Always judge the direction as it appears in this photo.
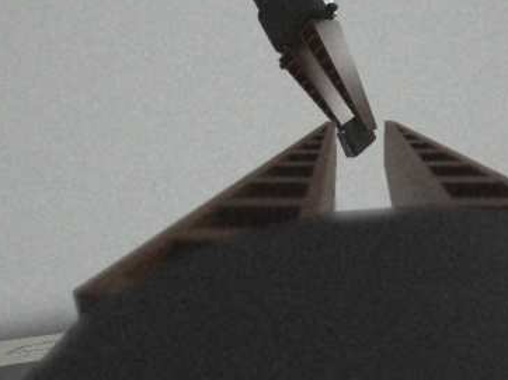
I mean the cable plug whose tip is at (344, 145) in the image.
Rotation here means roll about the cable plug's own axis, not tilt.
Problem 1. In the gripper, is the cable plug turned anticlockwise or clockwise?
Clockwise
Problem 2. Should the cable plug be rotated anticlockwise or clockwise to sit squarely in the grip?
Anticlockwise
